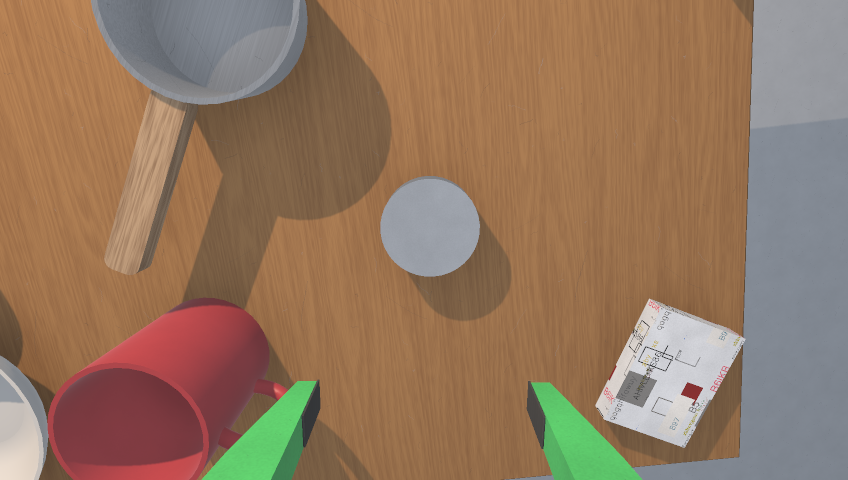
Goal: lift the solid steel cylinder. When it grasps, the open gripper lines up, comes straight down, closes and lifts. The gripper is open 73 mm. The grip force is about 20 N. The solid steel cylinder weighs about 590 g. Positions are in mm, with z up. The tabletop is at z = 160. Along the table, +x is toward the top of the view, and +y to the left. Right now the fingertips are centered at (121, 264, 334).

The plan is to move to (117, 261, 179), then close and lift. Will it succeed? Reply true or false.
false

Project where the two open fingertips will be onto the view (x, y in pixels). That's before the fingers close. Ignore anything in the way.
(374, 277) and (482, 278)

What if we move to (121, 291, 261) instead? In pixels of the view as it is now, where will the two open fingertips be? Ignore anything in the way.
(298, 317) and (443, 317)

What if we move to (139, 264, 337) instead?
(315, 349) and (531, 350)

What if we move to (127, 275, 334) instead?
(289, 377) and (497, 378)

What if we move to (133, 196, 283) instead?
(494, 310) and (655, 311)

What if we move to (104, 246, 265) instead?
(388, 351) and (533, 352)

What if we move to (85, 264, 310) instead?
(335, 442) and (510, 443)

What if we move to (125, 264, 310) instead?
(332, 353) and (514, 354)
